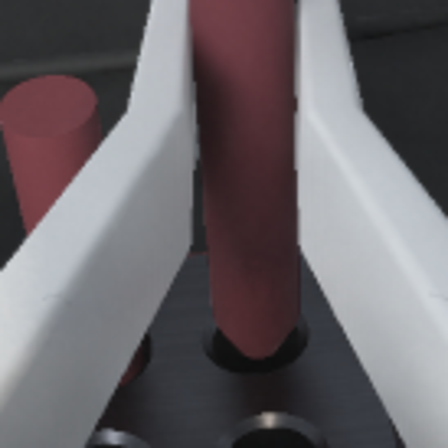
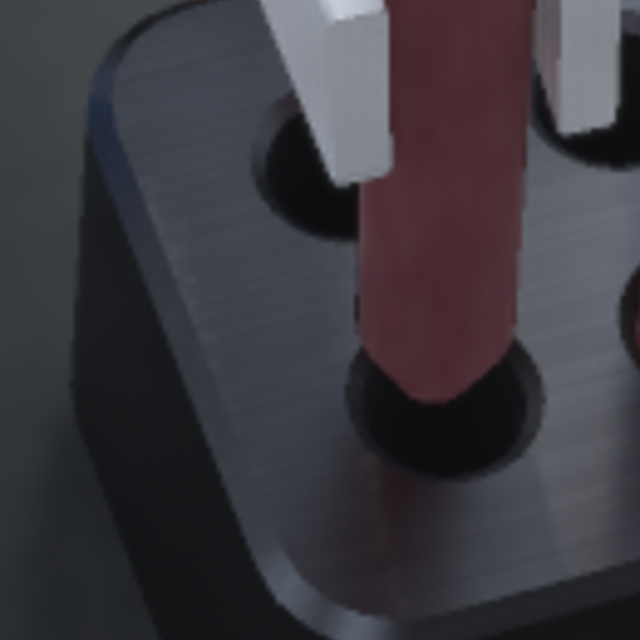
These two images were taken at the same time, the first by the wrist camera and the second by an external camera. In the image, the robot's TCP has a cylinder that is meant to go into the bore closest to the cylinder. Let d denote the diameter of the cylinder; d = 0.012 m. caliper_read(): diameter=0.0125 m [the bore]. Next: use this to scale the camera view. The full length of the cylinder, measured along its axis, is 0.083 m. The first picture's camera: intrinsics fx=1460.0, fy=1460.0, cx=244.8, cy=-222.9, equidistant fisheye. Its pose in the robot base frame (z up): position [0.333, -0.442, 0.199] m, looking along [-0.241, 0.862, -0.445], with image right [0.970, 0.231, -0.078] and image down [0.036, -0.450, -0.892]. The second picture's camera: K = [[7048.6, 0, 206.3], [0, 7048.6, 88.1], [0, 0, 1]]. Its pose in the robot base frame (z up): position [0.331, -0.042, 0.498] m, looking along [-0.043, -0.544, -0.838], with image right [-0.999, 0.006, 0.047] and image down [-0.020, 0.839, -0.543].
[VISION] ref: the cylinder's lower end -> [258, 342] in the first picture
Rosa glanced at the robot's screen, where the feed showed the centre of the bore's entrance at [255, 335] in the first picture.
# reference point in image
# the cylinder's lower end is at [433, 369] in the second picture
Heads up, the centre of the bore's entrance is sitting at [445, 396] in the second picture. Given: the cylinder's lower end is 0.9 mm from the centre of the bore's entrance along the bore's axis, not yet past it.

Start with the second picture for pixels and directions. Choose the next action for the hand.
Swing the cylinder's back end 3.1° right, pivoting on its tip. Shift the cylinder 1.2 mm right and 1.7 mm closer to the camera. Then slide it straight in.

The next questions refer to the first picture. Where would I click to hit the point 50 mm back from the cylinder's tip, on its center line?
[244, 71]

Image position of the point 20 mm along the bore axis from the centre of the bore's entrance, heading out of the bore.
[244, 235]

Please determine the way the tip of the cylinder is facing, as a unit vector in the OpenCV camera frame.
[0.04, 0.87, 0.48]

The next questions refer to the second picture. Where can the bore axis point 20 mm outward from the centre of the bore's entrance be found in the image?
[466, 256]

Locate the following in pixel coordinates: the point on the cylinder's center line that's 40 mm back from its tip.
[446, 63]

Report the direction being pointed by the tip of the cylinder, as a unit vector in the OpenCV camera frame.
[0.00, 0.57, 0.82]

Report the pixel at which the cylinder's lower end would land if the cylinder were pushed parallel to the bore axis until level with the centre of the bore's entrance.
[432, 374]

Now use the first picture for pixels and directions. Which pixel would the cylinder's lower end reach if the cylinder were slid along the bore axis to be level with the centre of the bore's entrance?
[258, 346]
